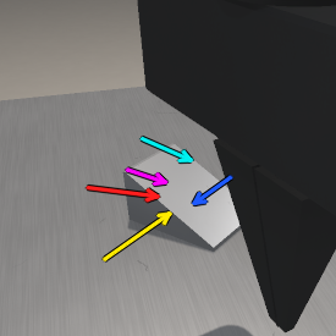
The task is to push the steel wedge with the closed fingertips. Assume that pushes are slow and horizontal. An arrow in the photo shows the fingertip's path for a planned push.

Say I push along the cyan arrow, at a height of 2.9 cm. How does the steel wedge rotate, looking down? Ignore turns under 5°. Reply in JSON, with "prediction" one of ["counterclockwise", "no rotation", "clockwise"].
{"prediction": "clockwise"}
